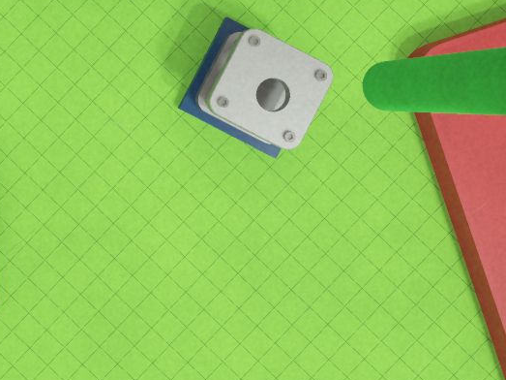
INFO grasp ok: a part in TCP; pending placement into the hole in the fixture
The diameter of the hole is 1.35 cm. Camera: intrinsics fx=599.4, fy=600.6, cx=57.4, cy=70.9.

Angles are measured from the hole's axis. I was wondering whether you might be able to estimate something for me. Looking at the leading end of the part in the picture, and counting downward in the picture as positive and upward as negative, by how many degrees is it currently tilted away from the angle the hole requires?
+2°
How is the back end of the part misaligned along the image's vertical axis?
Tilted up
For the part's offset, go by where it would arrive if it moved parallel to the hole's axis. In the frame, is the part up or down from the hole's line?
It's up from the line in the frame.
